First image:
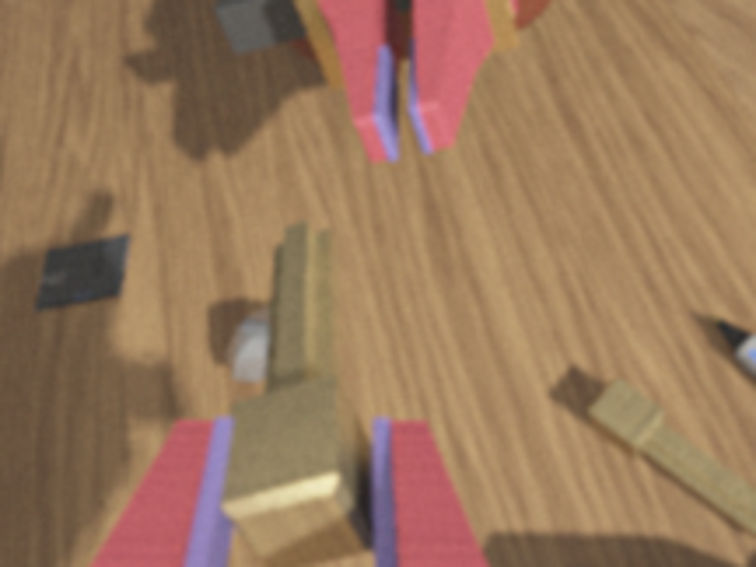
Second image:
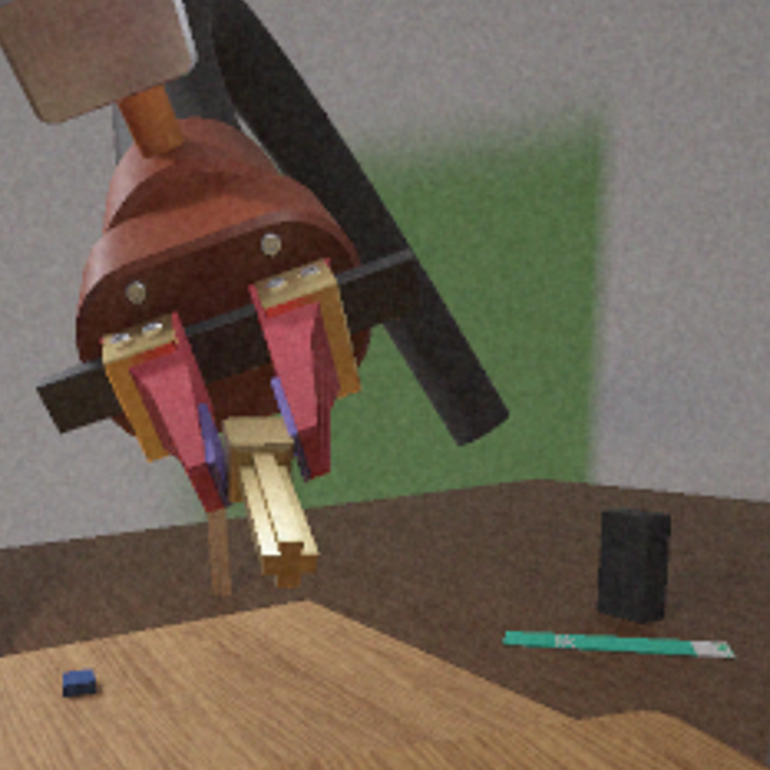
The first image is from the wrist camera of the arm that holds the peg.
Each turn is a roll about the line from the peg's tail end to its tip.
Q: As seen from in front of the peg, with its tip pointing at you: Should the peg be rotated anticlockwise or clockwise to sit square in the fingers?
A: anticlockwise

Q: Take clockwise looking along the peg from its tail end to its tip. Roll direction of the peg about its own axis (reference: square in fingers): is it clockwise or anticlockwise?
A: anticlockwise
